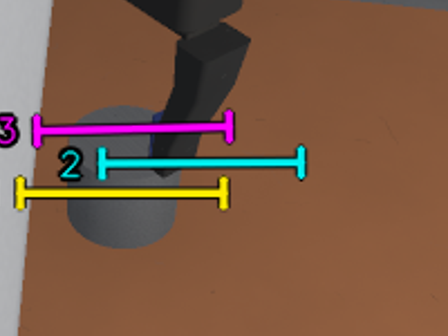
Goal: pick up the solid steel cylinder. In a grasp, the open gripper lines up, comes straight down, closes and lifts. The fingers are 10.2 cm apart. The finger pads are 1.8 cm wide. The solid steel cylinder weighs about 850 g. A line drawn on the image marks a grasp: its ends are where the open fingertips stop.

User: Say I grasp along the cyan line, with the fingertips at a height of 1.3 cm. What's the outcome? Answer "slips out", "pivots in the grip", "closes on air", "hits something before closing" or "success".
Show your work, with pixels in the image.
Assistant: Open fingertips: (102, 163) and (301, 162)
Way in: a finger hits the solid steel cylinder at (104, 108).
Answer: hits something before closing
